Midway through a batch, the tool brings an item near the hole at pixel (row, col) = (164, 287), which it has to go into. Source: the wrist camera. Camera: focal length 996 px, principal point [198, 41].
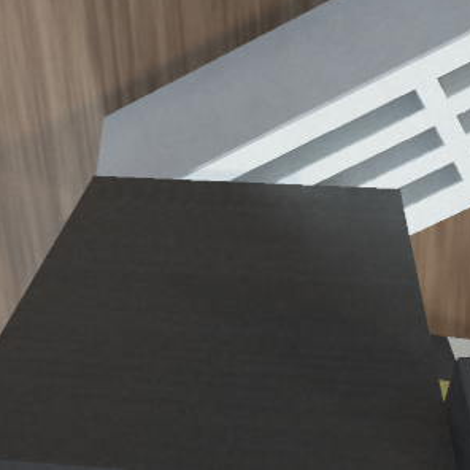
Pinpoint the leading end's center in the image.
[244, 190]
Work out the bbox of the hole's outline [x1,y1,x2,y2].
[156, 89, 425, 234]
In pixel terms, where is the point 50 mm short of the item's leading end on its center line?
[216, 337]
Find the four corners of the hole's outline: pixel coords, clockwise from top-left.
[156, 217], [415, 89], [425, 108], [167, 234]
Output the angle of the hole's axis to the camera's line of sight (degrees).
31 deg
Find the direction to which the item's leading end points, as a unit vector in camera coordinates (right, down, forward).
[0.12, -0.24, 0.96]
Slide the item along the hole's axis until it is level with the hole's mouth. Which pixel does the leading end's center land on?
[239, 153]
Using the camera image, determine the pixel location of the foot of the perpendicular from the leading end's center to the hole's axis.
[295, 201]
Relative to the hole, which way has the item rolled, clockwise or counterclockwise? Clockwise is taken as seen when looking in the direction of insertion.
clockwise
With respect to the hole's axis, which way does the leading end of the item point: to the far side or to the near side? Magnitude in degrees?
far side, 10 deg
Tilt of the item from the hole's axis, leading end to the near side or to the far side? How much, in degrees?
far side, 10 deg
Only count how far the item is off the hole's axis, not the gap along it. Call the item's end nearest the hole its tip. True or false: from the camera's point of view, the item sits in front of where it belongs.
True
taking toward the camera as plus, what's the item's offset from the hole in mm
+4 mm
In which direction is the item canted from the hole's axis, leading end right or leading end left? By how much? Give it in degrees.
right, 6 deg
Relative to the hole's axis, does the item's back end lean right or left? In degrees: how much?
left, 6 deg
